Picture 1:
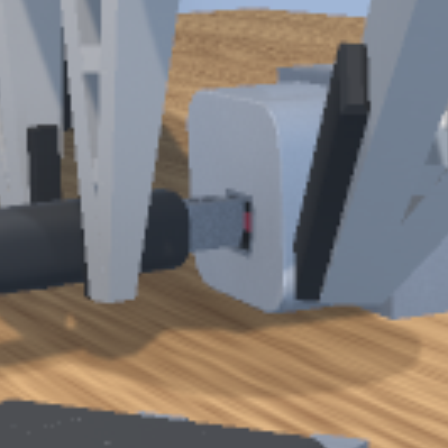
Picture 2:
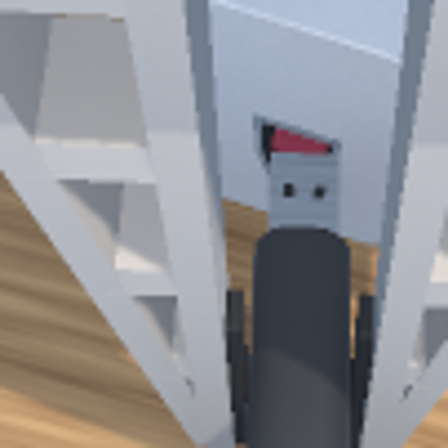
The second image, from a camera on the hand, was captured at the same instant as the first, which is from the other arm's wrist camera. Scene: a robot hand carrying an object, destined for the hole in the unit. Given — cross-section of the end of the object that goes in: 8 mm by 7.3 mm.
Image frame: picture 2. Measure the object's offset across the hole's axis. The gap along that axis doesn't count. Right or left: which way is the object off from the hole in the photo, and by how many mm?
Right, 1.7 mm
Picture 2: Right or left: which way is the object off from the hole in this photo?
It's off to the right.
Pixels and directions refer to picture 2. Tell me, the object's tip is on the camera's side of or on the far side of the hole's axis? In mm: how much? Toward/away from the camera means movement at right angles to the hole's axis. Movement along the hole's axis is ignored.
camera's side, 1.5 mm
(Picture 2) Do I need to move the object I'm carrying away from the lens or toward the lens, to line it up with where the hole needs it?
I need to move it away from the lens.
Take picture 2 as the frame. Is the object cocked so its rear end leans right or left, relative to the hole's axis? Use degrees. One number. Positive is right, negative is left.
16
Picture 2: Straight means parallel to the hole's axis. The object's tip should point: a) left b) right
b
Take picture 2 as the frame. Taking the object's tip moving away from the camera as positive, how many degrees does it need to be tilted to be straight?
-6°
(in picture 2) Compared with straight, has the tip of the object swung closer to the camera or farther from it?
farther
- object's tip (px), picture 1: [228, 220]
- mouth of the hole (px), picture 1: [240, 223]
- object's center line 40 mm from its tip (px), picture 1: [17, 248]
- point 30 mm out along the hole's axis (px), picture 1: [61, 244]
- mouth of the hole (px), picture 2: [296, 156]
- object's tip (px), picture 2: [304, 173]
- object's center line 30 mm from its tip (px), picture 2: [298, 396]
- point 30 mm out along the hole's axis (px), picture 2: [211, 364]
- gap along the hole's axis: 2.8 mm
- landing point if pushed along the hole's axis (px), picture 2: [311, 155]
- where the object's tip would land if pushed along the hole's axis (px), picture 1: [244, 218]
